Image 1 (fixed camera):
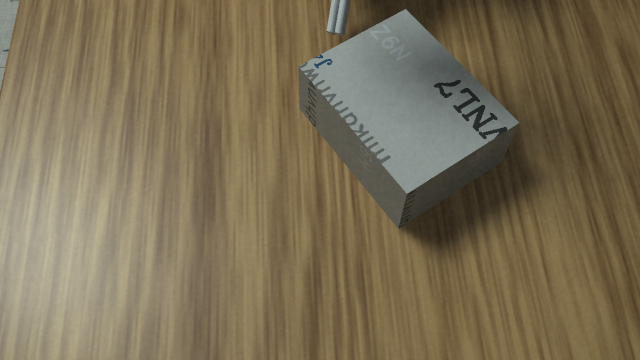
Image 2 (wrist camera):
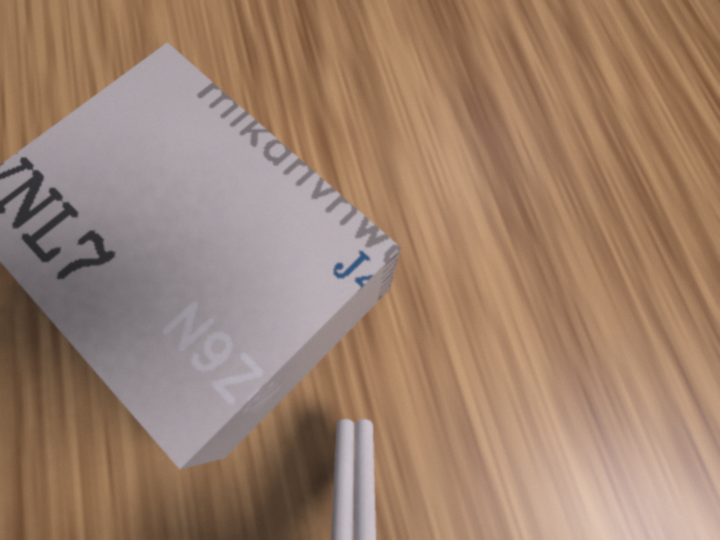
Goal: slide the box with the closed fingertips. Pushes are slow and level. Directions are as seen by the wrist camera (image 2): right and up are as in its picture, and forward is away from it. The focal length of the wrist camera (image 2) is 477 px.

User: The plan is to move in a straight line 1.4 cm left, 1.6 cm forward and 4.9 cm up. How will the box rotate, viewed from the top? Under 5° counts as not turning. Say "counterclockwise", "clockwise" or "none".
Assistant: counterclockwise

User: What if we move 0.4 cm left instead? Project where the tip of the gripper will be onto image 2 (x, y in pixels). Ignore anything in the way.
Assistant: (339, 440)

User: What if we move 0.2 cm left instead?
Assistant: (346, 440)
